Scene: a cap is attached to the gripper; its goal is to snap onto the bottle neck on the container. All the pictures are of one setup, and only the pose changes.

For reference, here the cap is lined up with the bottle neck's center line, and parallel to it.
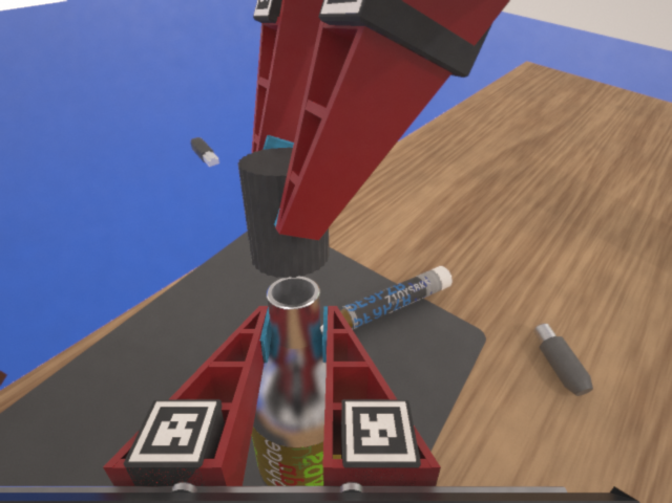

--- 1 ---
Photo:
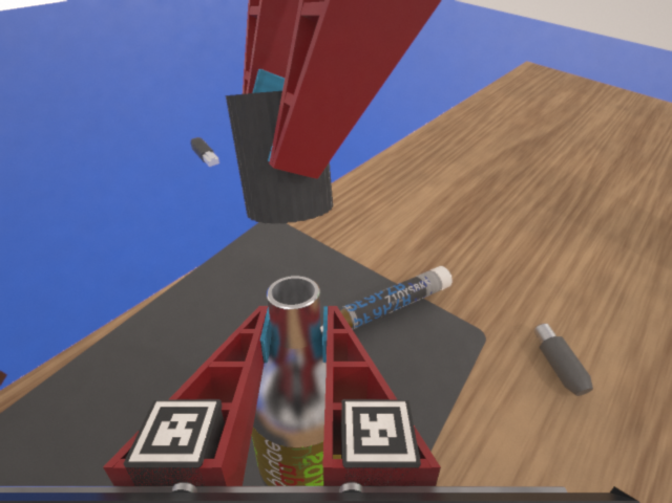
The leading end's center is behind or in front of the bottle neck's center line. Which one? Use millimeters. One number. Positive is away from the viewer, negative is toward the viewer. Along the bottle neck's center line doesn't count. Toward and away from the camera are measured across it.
-3.6

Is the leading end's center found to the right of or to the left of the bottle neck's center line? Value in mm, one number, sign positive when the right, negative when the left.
0.9

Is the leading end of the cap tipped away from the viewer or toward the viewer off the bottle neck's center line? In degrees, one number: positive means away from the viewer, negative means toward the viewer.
-9

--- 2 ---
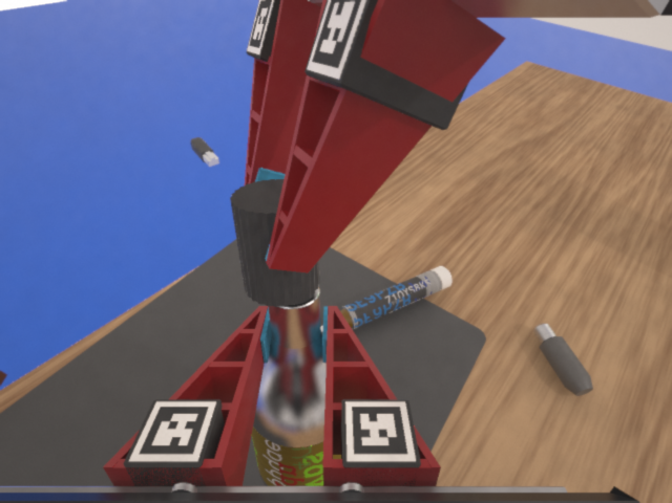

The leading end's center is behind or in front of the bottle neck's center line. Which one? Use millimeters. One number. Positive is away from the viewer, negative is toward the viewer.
-1.1

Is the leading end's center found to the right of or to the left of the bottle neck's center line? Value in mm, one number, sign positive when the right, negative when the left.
-3.2

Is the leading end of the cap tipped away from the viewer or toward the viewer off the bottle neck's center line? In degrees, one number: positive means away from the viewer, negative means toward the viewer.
0

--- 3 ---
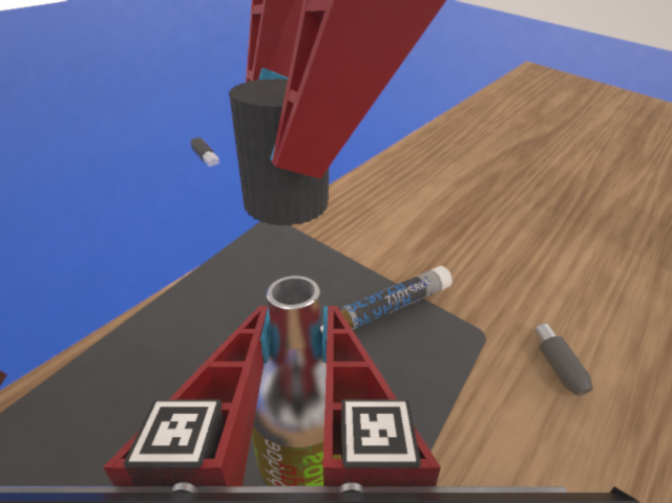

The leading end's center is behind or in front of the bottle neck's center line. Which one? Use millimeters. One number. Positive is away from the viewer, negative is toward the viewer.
0.2

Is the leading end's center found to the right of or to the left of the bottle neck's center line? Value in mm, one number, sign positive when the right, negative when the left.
0.0

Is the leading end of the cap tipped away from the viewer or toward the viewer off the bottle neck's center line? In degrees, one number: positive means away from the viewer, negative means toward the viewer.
6

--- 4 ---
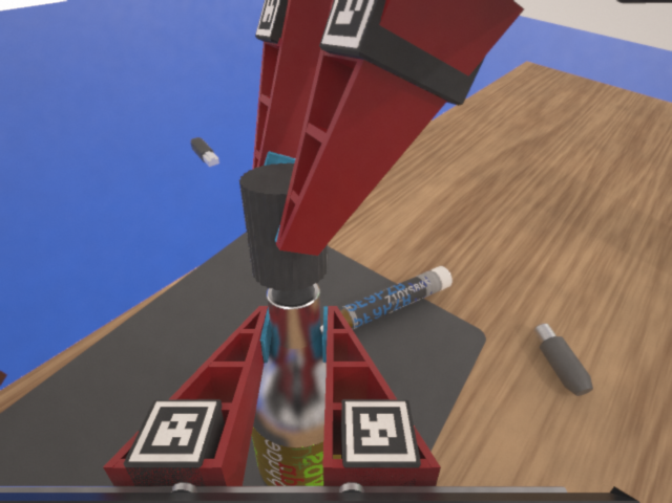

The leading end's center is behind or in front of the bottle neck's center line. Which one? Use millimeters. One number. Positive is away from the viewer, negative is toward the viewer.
0.2

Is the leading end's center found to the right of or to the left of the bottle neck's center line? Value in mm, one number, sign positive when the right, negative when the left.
-0.3

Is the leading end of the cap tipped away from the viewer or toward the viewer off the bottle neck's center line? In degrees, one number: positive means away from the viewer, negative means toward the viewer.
0

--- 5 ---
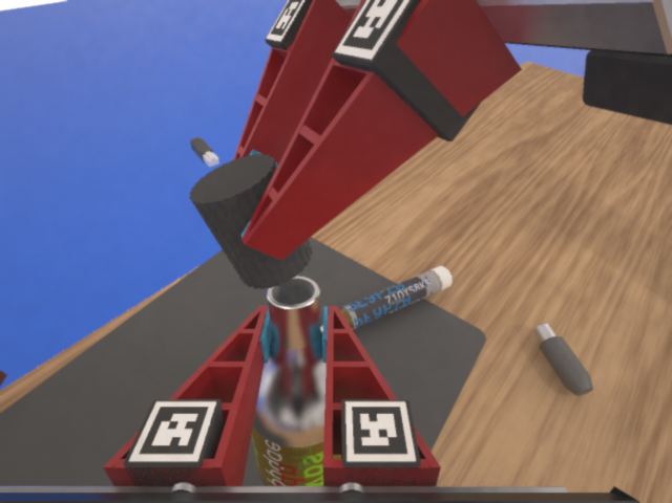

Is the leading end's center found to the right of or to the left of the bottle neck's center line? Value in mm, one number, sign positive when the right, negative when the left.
-4.5

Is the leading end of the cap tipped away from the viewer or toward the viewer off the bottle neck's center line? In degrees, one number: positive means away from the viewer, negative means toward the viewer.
4

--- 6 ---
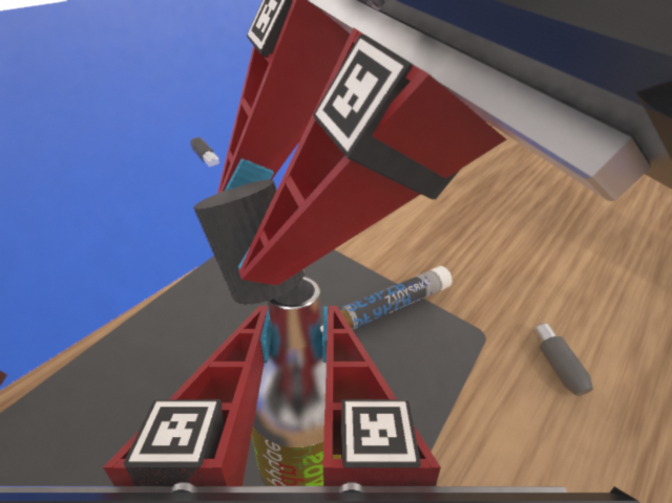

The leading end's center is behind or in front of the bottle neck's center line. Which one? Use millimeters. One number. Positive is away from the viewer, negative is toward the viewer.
-1.1

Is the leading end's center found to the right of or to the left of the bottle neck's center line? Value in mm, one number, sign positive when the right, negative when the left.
-7.3

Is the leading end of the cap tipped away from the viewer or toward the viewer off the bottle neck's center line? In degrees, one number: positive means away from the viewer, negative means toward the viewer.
-12

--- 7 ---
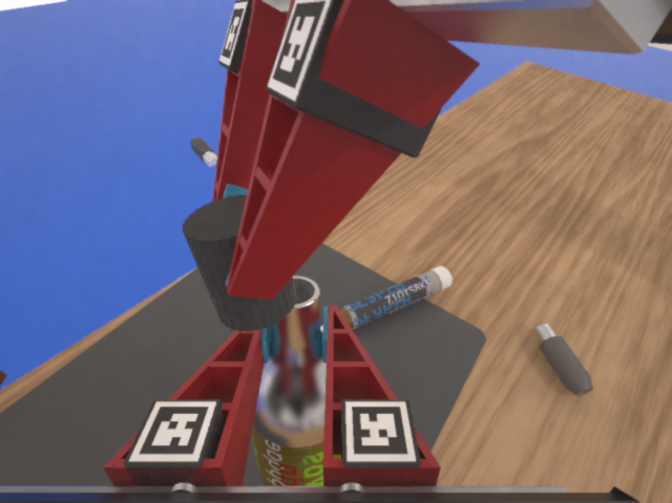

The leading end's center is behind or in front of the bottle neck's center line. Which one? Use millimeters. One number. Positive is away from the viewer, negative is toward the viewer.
-7.8

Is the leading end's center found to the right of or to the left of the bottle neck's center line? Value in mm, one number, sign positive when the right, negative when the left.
-11.1

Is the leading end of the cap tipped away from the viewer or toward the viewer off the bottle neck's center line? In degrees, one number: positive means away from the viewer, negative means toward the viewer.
1
